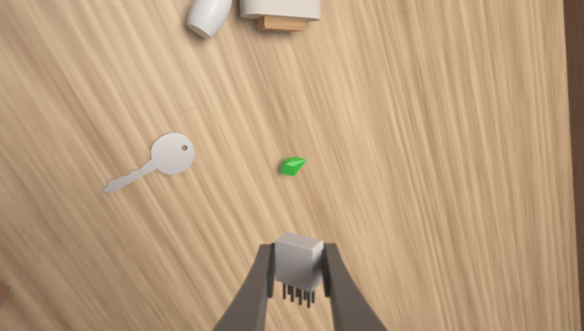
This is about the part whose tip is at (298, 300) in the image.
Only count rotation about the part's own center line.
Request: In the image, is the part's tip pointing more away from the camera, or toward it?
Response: Away
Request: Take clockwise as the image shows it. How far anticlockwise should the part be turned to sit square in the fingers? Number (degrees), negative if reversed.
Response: +30
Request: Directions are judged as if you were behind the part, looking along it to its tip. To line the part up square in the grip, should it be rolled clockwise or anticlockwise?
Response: Anticlockwise
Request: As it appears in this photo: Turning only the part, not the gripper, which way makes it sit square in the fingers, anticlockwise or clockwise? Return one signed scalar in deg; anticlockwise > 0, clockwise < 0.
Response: +30
